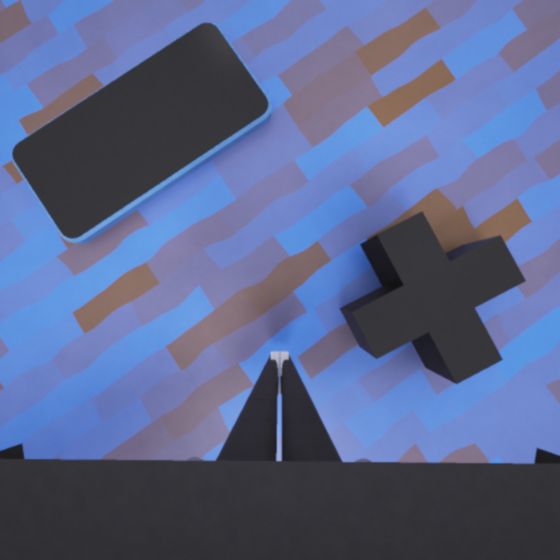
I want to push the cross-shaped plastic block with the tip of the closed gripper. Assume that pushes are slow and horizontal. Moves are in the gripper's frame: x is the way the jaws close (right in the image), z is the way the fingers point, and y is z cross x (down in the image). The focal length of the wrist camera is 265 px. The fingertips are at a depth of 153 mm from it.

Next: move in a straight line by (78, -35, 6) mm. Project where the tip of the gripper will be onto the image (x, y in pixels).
(413, 299)

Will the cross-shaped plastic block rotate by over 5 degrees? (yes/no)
no

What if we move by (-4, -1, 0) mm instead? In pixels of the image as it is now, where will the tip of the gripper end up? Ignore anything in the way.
(272, 358)

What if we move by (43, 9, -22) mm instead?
(365, 396)

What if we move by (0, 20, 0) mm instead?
(279, 391)

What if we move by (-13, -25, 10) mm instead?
(258, 312)
